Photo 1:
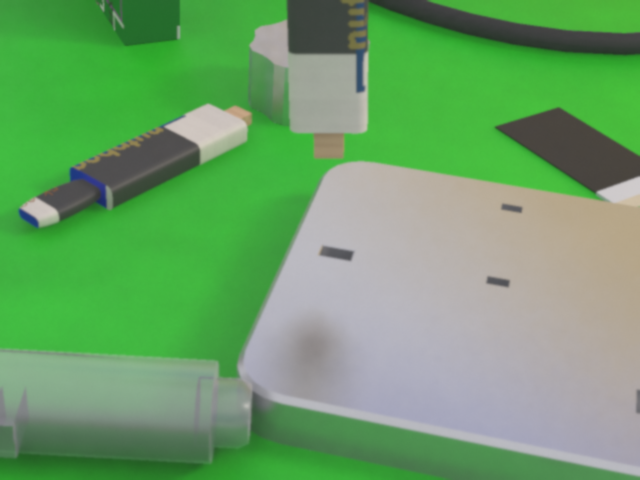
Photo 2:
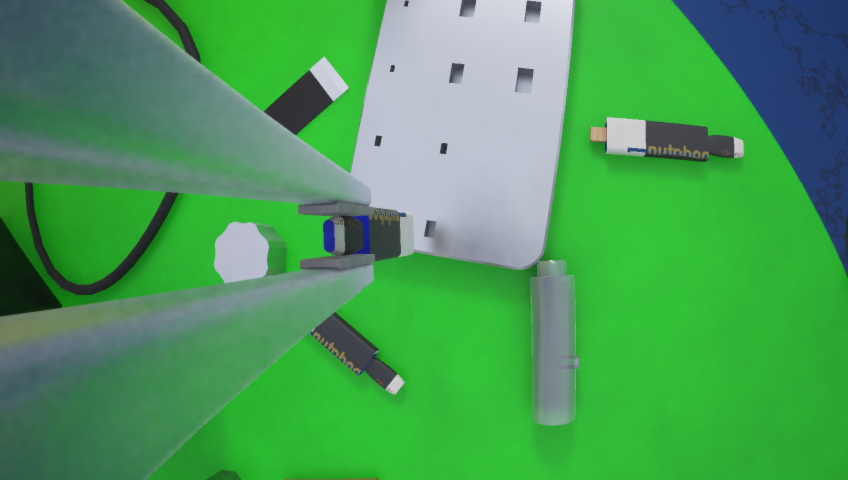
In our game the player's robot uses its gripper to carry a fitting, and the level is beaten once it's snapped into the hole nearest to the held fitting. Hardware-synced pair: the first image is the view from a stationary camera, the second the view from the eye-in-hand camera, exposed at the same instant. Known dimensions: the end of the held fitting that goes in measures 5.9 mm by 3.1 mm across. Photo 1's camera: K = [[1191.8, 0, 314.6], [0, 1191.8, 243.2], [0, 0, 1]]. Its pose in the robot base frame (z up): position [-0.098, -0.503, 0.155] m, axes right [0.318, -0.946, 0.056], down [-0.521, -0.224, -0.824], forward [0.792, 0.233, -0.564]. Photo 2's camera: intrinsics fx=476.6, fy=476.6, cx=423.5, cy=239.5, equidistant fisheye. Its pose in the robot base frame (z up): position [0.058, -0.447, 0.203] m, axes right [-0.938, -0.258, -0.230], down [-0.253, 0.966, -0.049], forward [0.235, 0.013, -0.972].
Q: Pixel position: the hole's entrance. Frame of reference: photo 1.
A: [336, 252]
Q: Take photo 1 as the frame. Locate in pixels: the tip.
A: [329, 154]
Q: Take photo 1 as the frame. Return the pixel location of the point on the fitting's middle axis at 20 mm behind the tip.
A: [328, 65]
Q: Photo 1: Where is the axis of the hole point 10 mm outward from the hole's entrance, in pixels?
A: [339, 212]
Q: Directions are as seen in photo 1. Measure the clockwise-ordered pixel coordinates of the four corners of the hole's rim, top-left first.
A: [323, 244], [354, 250], [350, 260], [318, 254]
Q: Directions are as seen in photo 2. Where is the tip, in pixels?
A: [409, 233]
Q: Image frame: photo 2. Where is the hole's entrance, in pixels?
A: [429, 229]
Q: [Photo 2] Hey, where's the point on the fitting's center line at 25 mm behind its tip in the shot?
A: [389, 233]
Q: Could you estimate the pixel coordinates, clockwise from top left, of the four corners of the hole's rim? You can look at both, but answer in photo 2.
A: [426, 220], [435, 221], [433, 237], [423, 236]
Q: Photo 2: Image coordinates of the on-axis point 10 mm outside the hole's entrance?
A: [424, 227]
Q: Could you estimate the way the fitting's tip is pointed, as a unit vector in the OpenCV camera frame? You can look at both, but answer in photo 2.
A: [0.23, -0.02, 0.97]
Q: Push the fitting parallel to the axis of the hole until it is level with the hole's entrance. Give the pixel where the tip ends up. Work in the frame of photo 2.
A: [423, 236]
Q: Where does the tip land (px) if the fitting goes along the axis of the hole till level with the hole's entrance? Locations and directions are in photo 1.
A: [322, 244]
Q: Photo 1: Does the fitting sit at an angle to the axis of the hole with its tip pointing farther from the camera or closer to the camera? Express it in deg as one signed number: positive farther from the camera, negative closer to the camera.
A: 0
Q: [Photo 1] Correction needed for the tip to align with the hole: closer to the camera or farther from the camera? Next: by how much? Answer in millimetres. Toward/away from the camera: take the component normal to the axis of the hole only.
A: 2.7 mm closer
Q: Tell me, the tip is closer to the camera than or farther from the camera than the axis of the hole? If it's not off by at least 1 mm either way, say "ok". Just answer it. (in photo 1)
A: Farther
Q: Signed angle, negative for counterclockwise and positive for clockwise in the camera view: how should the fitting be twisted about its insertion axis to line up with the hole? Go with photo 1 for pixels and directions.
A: 11°
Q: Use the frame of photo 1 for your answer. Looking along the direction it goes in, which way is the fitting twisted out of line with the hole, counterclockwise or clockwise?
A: It's twisted 11° counterclockwise out of line.
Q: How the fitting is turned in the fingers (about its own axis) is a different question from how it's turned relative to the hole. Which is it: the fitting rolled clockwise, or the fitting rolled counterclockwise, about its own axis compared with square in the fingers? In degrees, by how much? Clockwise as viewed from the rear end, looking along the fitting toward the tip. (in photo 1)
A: 0°
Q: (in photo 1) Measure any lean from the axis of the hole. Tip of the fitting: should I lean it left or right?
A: Left.
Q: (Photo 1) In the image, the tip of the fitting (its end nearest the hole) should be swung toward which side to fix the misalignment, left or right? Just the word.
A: left
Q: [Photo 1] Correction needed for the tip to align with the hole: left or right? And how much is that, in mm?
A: 3.1 mm right
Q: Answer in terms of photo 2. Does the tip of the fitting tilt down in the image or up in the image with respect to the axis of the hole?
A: Up
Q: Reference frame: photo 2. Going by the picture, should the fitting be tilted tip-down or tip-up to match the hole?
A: tip-down
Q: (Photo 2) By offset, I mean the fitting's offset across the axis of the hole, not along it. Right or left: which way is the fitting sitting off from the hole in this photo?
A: left
